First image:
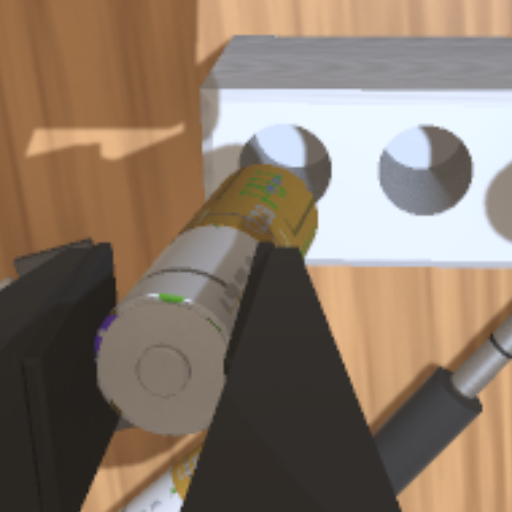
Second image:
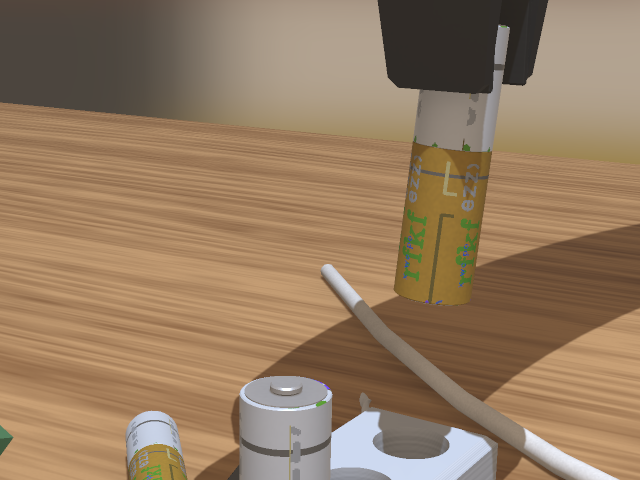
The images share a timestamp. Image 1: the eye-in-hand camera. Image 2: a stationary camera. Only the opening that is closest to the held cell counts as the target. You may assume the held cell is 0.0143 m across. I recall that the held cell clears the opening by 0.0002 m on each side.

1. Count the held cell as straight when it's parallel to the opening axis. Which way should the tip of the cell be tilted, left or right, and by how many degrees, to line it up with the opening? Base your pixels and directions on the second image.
Right, 5 degrees
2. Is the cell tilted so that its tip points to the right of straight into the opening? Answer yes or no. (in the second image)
no
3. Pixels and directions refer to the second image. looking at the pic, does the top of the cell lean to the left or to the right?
right
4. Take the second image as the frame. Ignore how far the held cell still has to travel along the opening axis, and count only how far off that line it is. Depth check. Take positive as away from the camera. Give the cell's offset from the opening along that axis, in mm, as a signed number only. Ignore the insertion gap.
-1.2
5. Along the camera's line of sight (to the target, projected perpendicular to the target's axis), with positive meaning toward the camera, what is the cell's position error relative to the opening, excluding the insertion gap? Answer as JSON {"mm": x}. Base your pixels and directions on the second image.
{"mm": 1.2}
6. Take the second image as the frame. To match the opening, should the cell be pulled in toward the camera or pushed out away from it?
Pushed out
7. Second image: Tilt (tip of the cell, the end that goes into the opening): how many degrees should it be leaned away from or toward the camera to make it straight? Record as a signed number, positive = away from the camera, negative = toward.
3°
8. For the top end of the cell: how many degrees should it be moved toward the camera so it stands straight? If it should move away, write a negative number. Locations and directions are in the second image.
+3°
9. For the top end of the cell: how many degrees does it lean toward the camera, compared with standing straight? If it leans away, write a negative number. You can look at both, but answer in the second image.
-3°
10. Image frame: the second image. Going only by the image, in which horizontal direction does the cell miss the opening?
Rightward
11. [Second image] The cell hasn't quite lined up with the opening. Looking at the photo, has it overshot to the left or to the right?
It has overshot to the right.
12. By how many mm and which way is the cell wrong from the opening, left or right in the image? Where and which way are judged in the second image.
2.7 mm right
